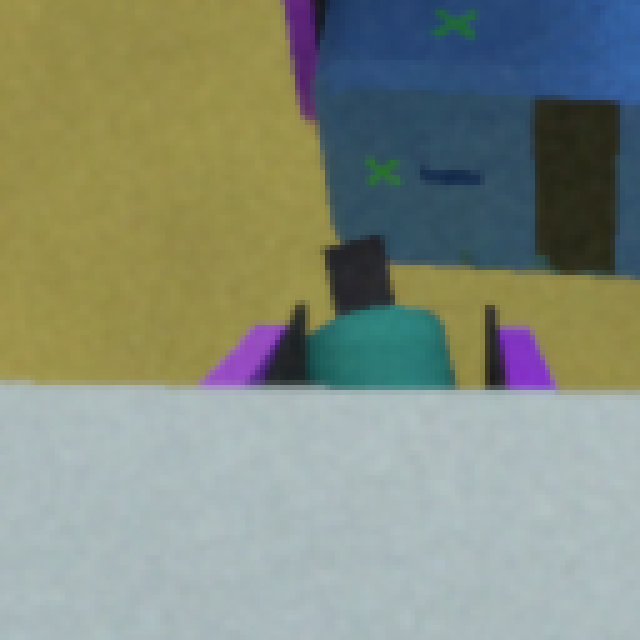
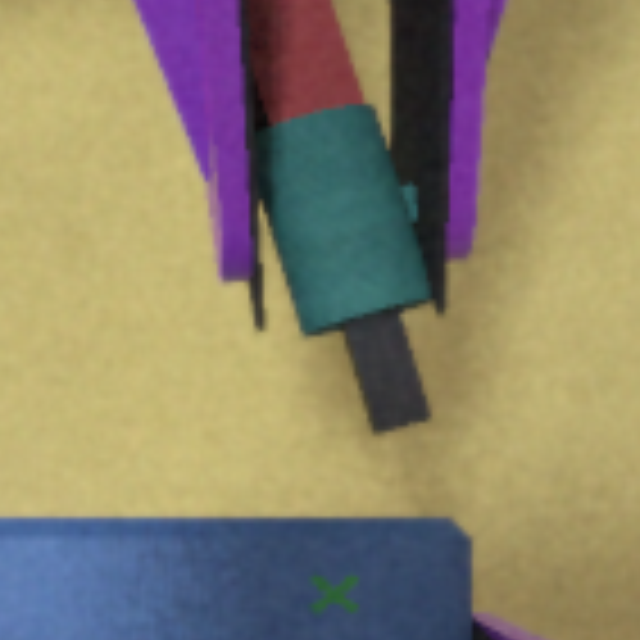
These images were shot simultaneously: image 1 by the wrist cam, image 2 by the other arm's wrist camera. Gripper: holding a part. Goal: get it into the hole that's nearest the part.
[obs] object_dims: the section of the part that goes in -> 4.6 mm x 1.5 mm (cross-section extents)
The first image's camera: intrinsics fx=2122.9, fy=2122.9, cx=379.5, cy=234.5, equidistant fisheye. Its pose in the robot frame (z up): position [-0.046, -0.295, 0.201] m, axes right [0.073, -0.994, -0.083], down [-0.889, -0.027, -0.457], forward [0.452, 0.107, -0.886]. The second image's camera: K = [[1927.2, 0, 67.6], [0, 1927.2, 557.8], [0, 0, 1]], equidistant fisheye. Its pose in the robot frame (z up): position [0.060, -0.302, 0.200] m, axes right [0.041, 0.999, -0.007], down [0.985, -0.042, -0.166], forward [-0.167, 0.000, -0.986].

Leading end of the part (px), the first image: (353, 245)
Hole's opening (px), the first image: (452, 177)
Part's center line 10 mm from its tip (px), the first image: (373, 354)
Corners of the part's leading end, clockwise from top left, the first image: (322, 247), (380, 233), (384, 244), (326, 258)
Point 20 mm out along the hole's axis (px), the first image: (422, 394)
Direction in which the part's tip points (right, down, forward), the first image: [-0.16, -0.79, 0.59]
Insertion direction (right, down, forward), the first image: [0.13, -0.80, 0.58]
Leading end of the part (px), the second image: (402, 427)
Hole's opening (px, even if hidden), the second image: (315, 521)
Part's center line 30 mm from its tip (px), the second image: (288, 62)
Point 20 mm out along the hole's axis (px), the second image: (313, 262)
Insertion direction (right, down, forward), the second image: [0.00, 1.00, -0.01]
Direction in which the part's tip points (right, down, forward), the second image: [0.28, 0.96, -0.02]
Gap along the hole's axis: 7 mm
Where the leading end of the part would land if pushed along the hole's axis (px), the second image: (403, 521)
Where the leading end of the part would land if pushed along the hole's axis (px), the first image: (365, 171)

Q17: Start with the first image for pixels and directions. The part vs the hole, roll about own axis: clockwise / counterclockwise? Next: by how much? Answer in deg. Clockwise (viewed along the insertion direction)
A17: Can't tell exactly from this view: somewhere between 1° counterclockwise and 34° counterclockwise. I'd look again from closer, or from another side.

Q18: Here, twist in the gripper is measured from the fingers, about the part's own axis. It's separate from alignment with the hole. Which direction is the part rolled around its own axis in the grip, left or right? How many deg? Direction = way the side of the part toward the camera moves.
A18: Can't tell exactly from this view: probably between 36° left and 3° left. A closer look or another angle would help.

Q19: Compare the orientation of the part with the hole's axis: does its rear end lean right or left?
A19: Right

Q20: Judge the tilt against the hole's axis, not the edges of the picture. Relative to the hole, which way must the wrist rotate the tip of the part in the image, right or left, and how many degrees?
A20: Right, 16 degrees
